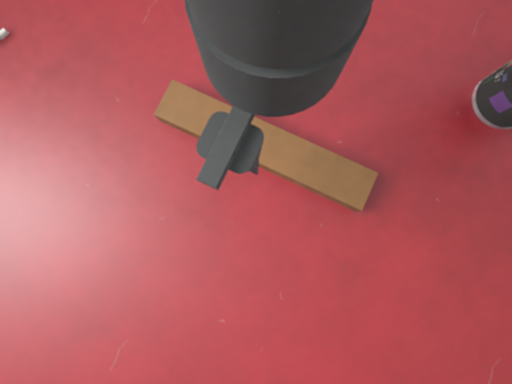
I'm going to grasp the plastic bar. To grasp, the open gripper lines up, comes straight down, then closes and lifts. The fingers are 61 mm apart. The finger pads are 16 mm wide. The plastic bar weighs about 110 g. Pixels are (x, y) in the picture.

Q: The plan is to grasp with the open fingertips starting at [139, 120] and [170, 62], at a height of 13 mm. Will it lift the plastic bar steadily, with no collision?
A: No.
